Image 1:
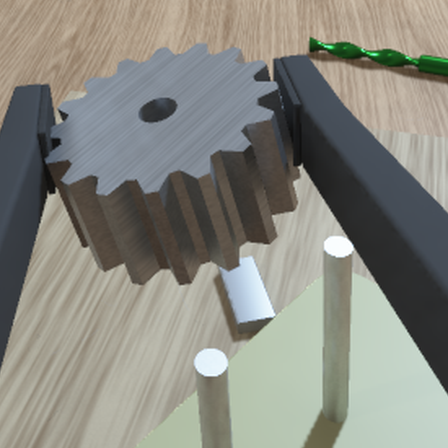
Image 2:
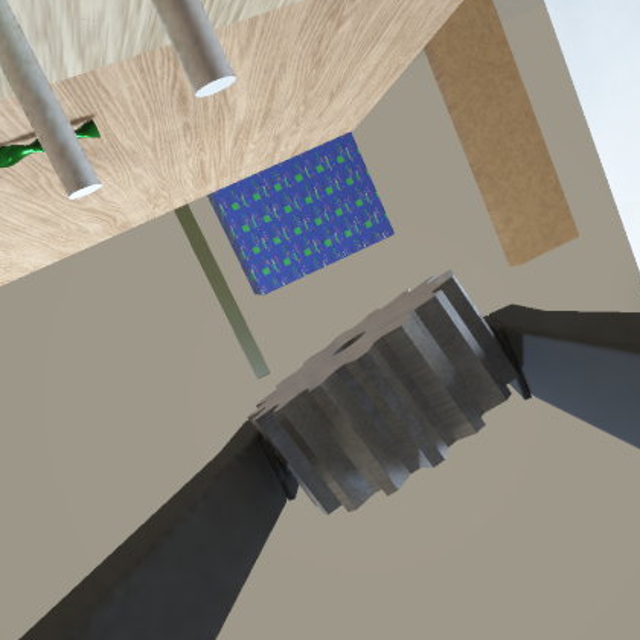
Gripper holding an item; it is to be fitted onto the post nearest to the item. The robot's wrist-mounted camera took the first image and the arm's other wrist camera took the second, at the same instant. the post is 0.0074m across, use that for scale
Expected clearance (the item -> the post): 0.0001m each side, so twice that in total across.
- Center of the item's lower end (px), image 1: (186, 194)
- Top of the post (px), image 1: (210, 362)
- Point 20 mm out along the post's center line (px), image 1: (205, 297)
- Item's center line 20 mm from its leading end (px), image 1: (159, 114)
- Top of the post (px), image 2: (215, 86)
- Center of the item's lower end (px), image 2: (348, 343)
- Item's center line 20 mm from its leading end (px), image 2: (410, 429)
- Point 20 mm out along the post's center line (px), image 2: (267, 198)
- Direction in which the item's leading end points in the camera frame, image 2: [-0.58, -0.79, -0.19]
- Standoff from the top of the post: 49 mm
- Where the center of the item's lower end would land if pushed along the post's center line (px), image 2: (227, 79)
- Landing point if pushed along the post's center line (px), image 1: (201, 367)
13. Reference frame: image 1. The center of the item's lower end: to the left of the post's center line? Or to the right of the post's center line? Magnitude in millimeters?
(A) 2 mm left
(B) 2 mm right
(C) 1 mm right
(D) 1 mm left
A
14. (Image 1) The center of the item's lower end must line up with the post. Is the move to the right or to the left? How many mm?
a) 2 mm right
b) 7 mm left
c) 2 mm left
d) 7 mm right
a
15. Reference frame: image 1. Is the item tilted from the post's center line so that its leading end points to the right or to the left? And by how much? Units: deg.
Right, 11 degrees
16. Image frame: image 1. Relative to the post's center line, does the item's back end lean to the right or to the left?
Left
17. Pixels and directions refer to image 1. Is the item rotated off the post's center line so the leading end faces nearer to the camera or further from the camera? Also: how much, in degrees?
Further, 1 degree
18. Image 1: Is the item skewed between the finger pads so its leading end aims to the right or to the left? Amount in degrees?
Right, 11 degrees
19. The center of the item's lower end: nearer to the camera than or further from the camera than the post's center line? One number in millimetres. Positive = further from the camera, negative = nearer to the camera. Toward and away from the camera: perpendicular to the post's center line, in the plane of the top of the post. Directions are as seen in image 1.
-1
